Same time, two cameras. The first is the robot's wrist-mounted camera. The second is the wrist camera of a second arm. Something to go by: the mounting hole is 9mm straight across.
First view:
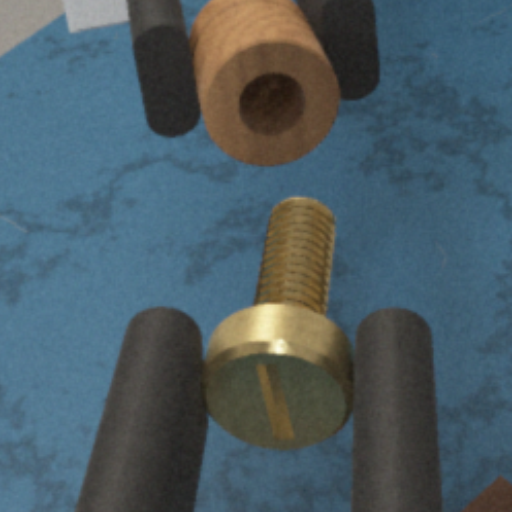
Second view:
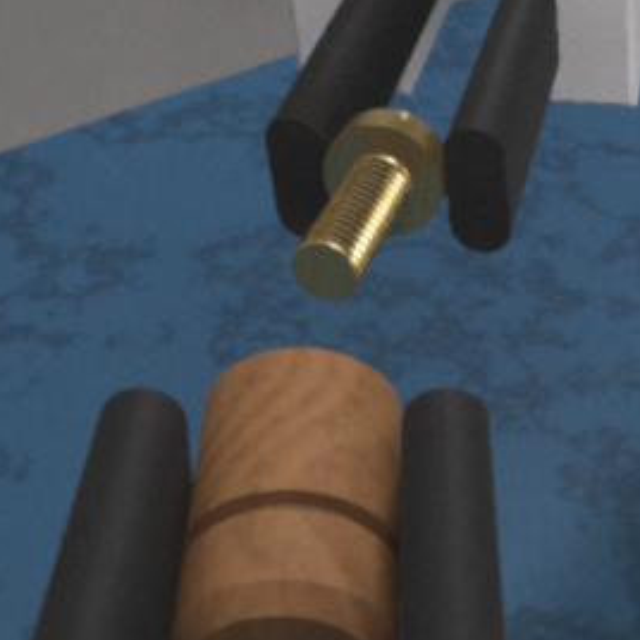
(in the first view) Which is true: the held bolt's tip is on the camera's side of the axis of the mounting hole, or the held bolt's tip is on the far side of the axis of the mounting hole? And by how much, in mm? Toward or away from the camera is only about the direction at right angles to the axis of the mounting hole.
Far side, 4.8 mm
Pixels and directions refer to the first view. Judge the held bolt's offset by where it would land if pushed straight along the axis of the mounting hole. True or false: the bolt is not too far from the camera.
False
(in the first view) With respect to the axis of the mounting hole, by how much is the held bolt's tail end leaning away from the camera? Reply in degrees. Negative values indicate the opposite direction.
8
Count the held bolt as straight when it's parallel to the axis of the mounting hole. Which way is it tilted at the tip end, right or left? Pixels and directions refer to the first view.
right
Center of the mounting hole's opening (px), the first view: [272, 104]
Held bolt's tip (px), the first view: [302, 221]
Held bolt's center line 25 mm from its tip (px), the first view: [276, 397]
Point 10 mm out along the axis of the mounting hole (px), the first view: [283, 135]
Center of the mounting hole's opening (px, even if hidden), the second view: [303, 412]
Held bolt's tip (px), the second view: [323, 272]
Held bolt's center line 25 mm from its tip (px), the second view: [393, 163]
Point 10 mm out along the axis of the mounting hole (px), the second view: [310, 330]
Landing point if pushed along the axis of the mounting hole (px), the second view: [311, 446]
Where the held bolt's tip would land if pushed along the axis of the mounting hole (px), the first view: [273, 138]
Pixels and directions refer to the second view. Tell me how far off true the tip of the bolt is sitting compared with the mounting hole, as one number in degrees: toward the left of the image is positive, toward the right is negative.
18°
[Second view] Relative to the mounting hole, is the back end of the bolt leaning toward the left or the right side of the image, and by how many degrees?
Toward the right side, 18 degrees
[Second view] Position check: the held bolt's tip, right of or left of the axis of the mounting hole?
Right
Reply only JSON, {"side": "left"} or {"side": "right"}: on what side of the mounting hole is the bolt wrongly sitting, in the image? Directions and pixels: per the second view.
{"side": "right"}
